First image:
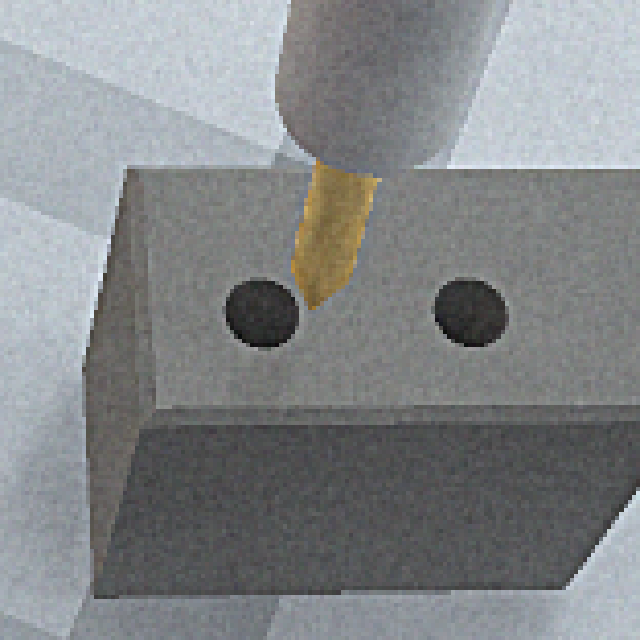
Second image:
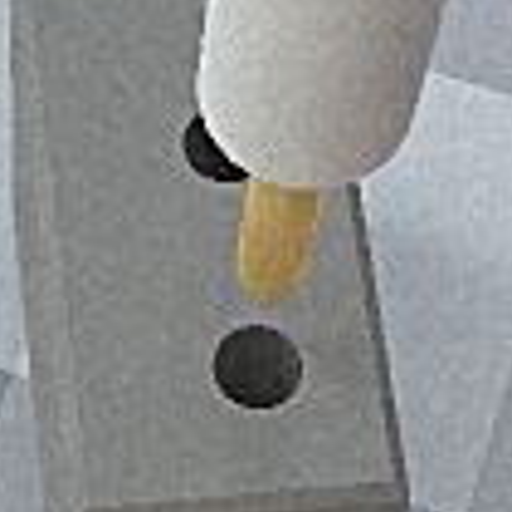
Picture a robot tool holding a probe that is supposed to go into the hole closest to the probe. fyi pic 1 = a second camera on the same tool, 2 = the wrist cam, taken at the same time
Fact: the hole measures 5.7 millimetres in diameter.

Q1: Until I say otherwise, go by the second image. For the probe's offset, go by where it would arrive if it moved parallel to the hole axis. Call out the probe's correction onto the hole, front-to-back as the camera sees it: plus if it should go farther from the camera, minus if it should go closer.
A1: -3.3 mm
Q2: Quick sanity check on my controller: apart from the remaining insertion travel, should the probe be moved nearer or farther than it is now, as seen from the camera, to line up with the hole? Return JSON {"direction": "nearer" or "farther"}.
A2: {"direction": "nearer"}
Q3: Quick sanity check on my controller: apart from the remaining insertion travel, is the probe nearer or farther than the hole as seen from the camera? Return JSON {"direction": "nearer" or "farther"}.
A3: {"direction": "farther"}
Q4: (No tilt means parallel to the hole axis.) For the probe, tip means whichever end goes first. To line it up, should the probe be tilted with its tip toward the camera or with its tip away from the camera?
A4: Tilt it 3° with its tip toward the camera.
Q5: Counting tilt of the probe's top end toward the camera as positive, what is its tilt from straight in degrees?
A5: 3°
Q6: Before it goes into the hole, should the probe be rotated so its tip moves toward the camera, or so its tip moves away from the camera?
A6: It should be rotated so its tip moves toward the camera.
